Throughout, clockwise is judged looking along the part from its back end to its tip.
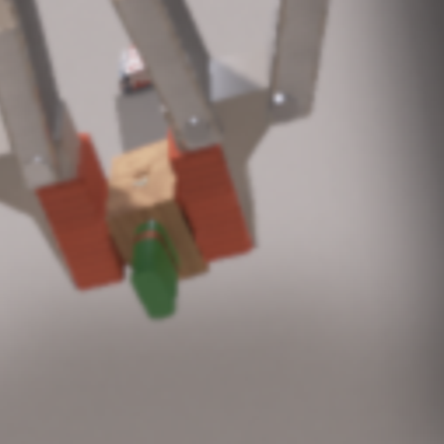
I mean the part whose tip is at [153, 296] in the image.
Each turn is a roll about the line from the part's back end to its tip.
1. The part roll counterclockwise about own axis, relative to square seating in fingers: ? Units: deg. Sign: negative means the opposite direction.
-6.2
